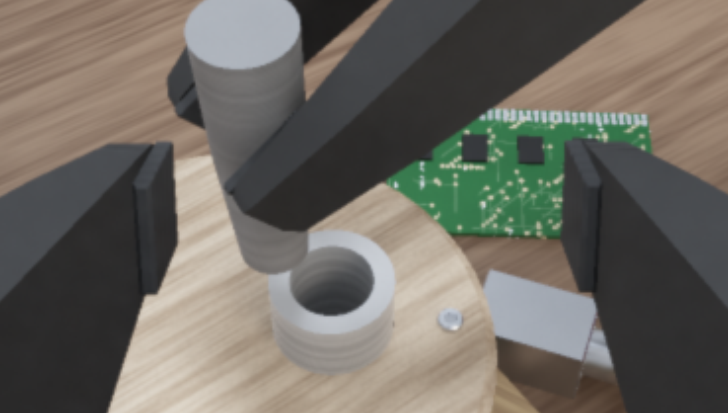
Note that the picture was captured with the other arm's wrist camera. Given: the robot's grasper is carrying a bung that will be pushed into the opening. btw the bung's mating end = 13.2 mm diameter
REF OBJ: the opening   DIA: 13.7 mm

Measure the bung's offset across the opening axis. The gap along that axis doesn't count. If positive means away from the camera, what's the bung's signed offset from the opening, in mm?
-4 mm
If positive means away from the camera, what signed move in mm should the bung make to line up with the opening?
+4 mm
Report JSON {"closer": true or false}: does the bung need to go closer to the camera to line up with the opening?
{"closer": false}
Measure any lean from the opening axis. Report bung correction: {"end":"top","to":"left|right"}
{"end":"top","to":"right"}
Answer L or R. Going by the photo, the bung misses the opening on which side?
L
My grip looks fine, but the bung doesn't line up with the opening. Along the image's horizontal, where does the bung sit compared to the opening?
To the left of it.
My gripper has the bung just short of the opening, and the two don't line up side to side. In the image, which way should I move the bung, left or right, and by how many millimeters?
Right, 8 mm
